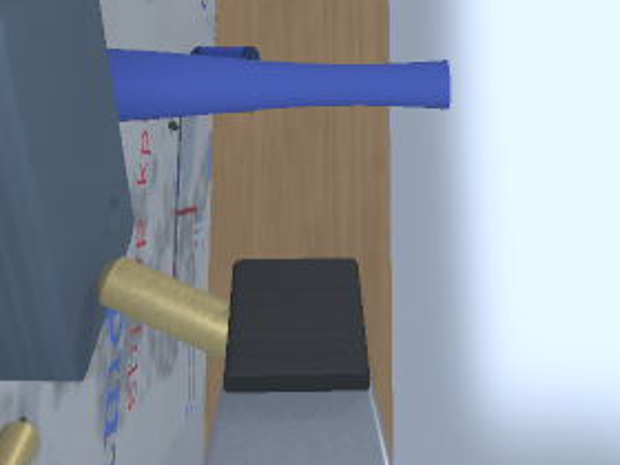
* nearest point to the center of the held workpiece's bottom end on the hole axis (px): (122, 222)
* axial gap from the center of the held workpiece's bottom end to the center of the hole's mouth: 2.0 mm
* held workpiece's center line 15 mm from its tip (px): (182, 311)

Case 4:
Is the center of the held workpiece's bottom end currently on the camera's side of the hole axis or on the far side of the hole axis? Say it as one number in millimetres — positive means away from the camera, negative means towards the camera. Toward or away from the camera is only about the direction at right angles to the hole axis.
-8.6

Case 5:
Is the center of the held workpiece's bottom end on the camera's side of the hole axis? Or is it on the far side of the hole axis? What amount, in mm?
8.6 mm to the camera's side

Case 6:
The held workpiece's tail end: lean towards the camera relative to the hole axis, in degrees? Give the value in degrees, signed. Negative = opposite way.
0

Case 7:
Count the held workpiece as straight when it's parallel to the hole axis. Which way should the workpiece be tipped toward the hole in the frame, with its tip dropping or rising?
dropping
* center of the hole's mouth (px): (112, 221)
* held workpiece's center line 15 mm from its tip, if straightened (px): (189, 277)
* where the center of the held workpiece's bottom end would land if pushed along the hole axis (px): (94, 276)
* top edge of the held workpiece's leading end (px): (111, 261)
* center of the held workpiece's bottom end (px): (105, 276)
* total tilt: 21°
